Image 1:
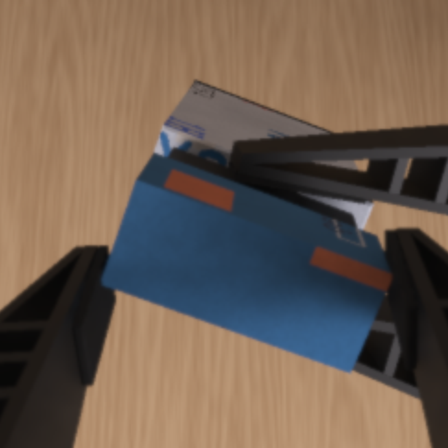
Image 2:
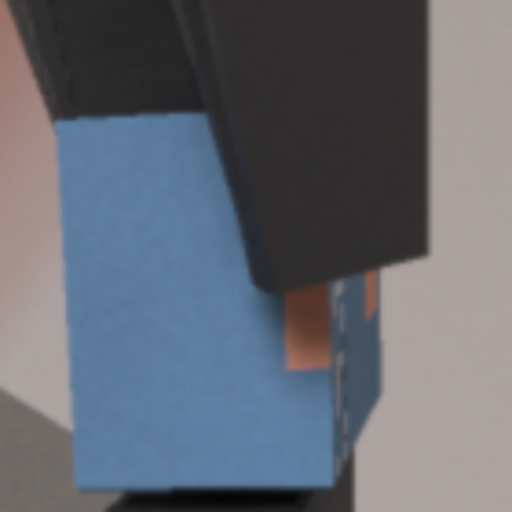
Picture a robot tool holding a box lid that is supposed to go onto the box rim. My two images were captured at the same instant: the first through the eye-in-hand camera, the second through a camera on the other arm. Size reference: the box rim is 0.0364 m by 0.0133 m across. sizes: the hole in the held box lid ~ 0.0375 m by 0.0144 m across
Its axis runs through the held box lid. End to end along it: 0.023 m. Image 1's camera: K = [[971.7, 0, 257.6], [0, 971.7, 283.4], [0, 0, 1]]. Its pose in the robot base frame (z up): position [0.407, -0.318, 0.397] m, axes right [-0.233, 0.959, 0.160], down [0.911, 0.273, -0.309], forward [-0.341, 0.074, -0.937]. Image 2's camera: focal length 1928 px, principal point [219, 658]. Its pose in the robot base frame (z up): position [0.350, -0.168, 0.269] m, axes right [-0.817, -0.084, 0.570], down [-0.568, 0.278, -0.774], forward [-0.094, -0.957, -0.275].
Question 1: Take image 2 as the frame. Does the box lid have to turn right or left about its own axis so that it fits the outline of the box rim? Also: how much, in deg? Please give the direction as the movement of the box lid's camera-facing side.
0°

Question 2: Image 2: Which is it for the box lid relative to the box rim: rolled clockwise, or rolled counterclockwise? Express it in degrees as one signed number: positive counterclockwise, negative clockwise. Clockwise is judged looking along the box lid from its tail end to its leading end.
0

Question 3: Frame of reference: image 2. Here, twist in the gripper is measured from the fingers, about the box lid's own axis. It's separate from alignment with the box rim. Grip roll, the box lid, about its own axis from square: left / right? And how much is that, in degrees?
left, 24°

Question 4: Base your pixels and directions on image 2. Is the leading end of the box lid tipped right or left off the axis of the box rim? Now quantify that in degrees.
0°

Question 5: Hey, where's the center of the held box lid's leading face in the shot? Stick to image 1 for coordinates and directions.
[249, 239]

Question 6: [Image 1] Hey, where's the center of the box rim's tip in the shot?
[249, 239]

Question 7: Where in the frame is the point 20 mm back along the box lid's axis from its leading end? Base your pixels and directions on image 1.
[246, 273]

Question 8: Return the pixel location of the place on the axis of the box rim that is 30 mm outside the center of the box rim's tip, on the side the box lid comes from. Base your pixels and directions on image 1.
[245, 293]

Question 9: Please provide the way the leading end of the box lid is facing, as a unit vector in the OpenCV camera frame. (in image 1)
[0.01, -0.30, 0.95]

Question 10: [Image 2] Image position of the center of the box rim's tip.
[242, 462]

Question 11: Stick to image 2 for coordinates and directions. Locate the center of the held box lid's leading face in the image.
[247, 438]

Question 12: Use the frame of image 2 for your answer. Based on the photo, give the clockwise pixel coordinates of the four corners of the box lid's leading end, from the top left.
[76, 492], [183, 399], [381, 397], [333, 491]

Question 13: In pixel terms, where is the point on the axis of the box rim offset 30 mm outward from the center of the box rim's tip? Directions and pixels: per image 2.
[228, 38]

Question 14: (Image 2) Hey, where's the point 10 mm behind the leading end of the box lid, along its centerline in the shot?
[243, 302]

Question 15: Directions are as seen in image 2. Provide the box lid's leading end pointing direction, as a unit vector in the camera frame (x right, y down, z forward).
[0.03, 0.96, 0.28]

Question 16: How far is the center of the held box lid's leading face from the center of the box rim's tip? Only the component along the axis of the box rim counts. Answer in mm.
1.7 mm

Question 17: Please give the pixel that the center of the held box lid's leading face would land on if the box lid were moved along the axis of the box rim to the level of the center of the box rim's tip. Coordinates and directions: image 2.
[248, 461]

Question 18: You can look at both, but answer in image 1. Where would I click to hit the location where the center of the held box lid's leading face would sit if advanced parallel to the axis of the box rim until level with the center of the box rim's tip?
[249, 236]
